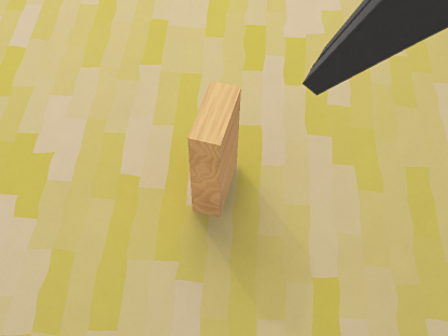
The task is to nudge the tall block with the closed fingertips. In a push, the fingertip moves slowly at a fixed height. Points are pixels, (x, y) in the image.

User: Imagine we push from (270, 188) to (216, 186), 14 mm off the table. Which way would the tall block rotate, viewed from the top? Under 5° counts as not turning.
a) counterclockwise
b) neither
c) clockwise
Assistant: c
